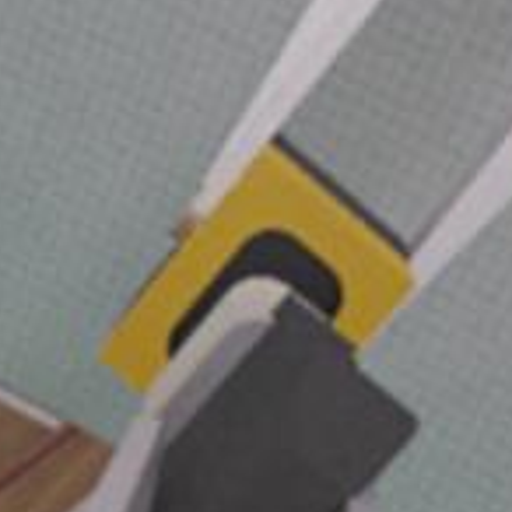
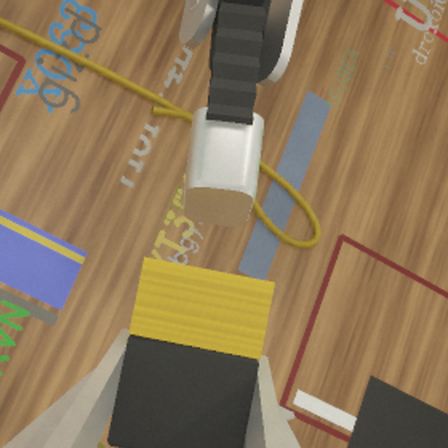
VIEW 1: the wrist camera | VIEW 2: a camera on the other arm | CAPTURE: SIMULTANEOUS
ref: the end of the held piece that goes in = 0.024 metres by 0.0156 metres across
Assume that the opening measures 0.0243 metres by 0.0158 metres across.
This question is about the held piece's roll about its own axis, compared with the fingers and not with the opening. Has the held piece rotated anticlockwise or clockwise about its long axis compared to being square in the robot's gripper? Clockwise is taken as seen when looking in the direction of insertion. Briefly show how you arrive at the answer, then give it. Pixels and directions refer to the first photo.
Across its tip, its midline runs from (194, 336) to (288, 410)
Square in the fingers, that would run from (181, 363) to (302, 384)
So it's rolled about 29° clockwise
Answer: clockwise
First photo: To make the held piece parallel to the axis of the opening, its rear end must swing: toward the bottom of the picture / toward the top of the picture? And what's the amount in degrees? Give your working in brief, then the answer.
Tip at (242, 373)
30 mm back along its center line: (234, 468)
If it were straight, that would be at (226, 445)
The difference has a component of 23.3 px toward the bottom of the picture
At about 9.26 px/mm, that's 23.3 / 9.26 = 2.5 mm
Its rear end leans asin(2.5 / 30) = 5° that way, so its tip points toward the top of the picture
Answer: up, 5°
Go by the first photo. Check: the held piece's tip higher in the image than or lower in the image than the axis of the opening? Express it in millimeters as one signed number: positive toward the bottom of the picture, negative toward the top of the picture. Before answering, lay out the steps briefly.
Tip at (242, 373), opening at (254, 322)
Gap along the axis ≈ 18.6 mm
Pushed straight in, it lands at (249, 339)
Its miss has a component of 17.2 px toward the bottom of the picture
Scale that way ≈ 7.44 px/mm
Offset = 17.2 / 7.44 = 2.3 mm
Answer: +2.3
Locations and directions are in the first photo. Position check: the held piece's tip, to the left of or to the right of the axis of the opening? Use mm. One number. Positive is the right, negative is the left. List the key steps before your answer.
Tip at (242, 373), opening at (254, 322)
Gap along the axis ≈ 18.6 mm
Pushed straight in, it lands at (249, 339)
Its miss has a component of 4.7 px to the left
Scale that way ≈ 7.55 px/mm
Offset = 4.7 / 7.55 = 0.6 mm
Answer: -0.6
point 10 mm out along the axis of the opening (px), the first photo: (250, 339)
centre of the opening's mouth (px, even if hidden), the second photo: (206, 286)
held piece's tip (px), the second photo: (217, 208)
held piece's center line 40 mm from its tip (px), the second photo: (237, 42)
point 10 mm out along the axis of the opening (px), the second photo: (214, 243)
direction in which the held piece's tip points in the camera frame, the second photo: [-0.12, 0.99, -0.10]
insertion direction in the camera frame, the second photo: [-0.19, 0.98, -0.06]
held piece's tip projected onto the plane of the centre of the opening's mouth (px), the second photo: (201, 288)
